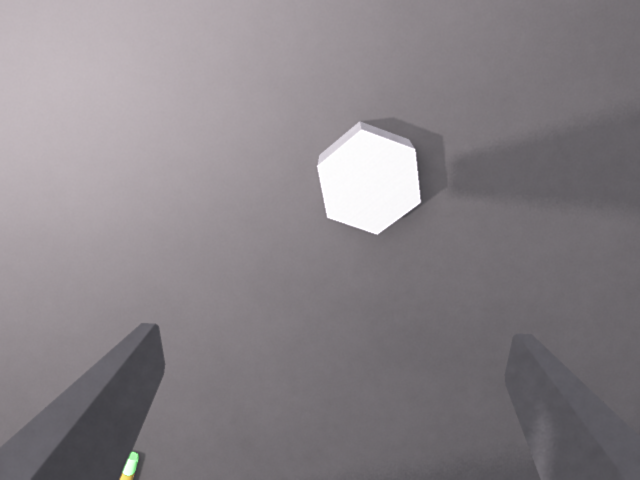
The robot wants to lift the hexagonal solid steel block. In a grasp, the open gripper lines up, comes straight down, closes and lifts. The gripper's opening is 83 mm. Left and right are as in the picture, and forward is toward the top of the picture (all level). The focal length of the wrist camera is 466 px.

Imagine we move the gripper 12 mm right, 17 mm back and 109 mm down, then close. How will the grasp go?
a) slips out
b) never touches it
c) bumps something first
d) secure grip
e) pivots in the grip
a
